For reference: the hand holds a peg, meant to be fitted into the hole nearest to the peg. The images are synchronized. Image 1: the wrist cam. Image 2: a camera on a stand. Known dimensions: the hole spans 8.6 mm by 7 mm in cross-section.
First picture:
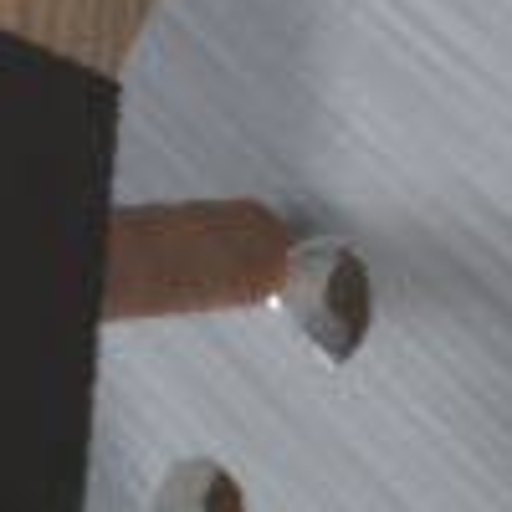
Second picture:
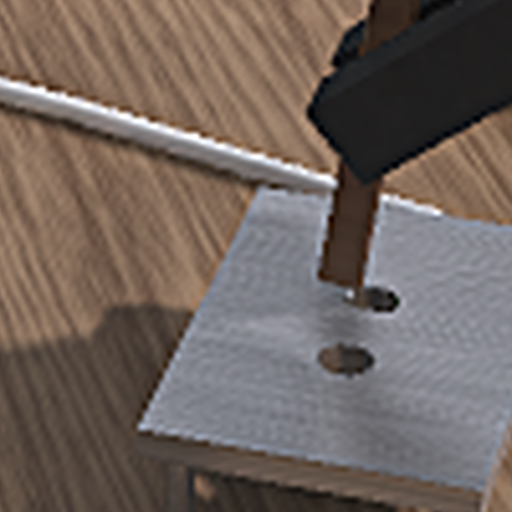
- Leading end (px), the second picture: (339, 281)
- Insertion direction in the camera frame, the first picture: [0.69, 0.12, 0.72]

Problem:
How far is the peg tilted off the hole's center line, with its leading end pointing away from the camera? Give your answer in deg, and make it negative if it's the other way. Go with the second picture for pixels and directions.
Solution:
1.4

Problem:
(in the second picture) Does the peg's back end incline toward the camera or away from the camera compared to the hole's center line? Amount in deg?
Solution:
Toward, 1.4 deg

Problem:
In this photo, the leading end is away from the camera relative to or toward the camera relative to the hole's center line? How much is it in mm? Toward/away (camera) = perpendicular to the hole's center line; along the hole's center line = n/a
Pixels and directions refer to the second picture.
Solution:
Away, 1.3 mm

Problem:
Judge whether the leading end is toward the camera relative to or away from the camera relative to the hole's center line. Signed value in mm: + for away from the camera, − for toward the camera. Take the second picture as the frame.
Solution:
1.3
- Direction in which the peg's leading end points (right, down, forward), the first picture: [0.60, 0.06, 0.79]

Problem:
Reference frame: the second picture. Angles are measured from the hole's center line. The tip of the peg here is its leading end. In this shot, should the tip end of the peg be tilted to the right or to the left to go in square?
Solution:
It should be tilted to the right.
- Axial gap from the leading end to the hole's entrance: 2.6 mm
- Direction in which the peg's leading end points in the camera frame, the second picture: [-0.07, 0.88, 0.47]
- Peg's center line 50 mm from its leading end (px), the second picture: (391, 19)

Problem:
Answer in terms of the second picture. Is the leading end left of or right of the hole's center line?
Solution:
Left

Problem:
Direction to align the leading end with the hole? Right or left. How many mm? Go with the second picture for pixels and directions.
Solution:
Right, 5.2 mm
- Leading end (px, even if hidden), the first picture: (250, 252)
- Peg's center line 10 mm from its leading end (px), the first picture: (160, 260)
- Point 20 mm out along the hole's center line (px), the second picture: (376, 195)
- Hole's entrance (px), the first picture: (321, 302)
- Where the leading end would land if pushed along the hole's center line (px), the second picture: (339, 295)
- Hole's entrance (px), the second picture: (371, 301)
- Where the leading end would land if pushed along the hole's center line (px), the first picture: (275, 253)

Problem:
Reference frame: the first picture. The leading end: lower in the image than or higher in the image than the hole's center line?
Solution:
Higher

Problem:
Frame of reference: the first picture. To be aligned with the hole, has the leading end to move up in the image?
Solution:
No

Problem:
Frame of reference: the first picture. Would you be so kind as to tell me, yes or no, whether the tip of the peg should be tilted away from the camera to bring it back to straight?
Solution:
No

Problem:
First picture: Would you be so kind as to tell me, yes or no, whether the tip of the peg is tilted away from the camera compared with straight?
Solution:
Yes
